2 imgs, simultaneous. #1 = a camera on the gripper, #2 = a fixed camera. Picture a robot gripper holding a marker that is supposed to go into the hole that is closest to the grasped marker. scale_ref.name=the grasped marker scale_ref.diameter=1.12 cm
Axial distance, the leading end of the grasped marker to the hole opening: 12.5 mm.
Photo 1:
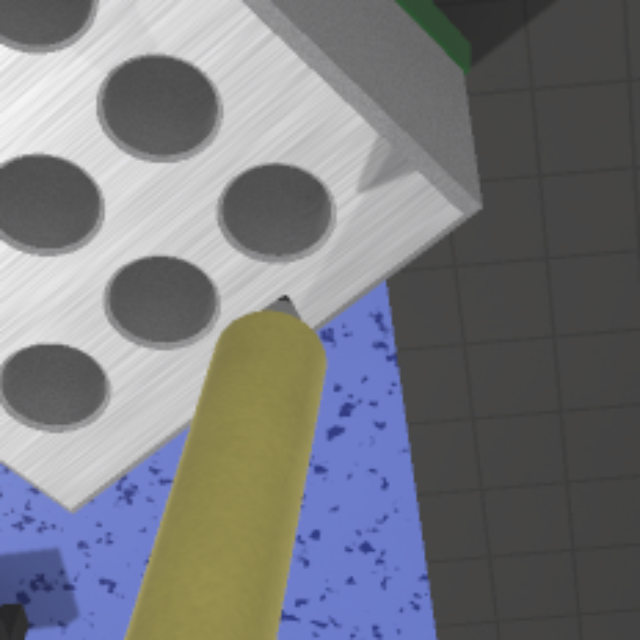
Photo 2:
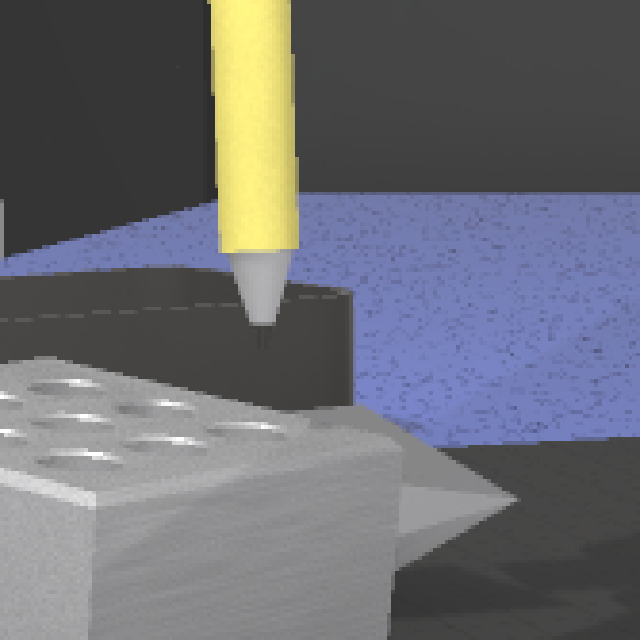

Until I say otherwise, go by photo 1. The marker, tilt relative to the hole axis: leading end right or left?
Right

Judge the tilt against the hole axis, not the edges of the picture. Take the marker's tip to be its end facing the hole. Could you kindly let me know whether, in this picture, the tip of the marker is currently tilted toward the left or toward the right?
The tip is tilted toward the right.

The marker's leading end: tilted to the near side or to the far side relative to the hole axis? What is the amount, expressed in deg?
Far side, 9°

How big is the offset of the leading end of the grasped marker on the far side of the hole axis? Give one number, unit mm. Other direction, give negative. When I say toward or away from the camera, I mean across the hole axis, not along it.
2.8

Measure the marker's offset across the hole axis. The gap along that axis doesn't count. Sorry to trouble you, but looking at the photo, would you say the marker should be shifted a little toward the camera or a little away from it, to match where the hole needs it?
toward

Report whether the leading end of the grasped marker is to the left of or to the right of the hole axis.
Right

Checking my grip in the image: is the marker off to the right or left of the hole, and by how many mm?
Right, 1.1 mm
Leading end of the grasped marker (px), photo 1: [285, 300]
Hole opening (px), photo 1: [277, 214]
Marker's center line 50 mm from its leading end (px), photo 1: [217, 574]
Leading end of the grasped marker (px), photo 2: [263, 348]
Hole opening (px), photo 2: [247, 431]
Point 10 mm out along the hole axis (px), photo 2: [252, 361]
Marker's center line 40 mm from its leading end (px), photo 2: [252, 56]
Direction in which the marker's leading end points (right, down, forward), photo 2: [0.04, 0.97, 0.22]
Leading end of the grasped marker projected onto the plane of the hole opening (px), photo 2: [257, 435]
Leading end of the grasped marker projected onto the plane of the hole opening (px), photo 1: [286, 235]
